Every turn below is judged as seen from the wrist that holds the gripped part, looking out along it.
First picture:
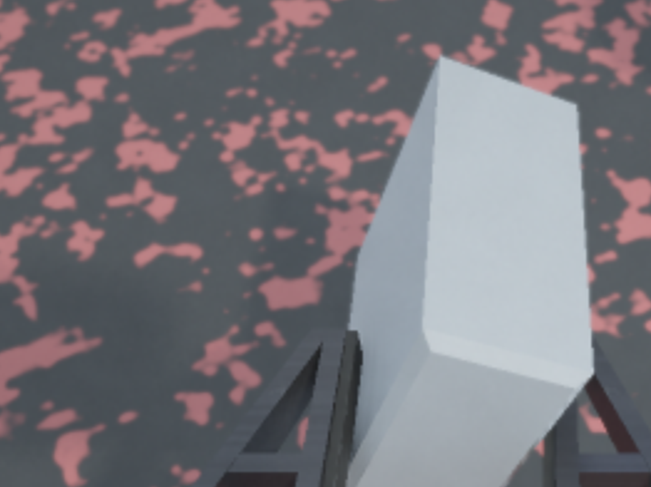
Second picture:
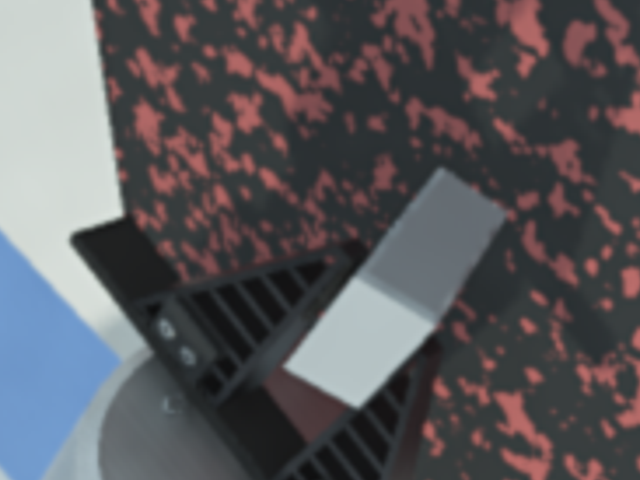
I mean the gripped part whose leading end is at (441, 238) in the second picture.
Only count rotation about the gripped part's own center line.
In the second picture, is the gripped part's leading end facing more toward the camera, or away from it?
Toward
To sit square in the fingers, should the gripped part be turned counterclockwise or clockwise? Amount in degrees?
Counterclockwise, 24 degrees
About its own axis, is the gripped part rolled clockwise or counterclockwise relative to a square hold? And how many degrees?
Clockwise, 24 degrees
